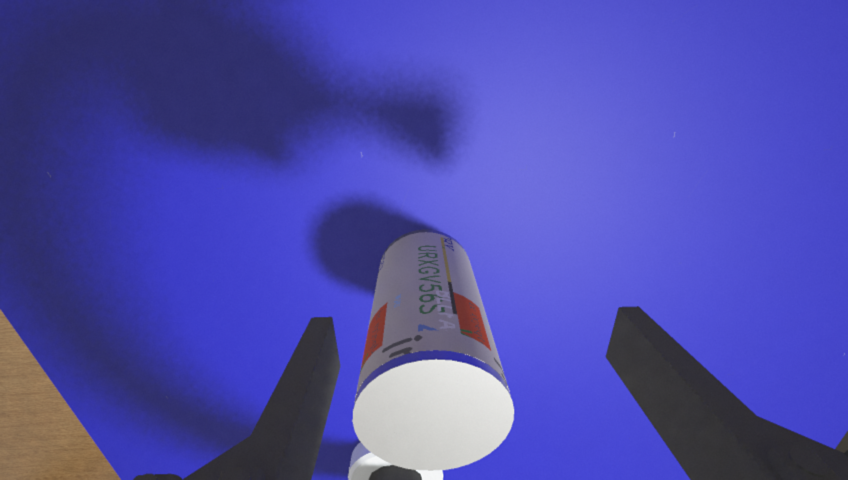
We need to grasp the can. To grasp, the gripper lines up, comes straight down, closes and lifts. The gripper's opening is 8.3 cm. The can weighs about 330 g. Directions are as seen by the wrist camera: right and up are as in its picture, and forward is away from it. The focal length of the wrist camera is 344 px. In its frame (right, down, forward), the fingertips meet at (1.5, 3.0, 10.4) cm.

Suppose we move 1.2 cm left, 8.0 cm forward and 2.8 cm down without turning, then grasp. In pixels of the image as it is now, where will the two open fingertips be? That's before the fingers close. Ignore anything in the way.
(351, 351) and (507, 345)

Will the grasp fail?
No.
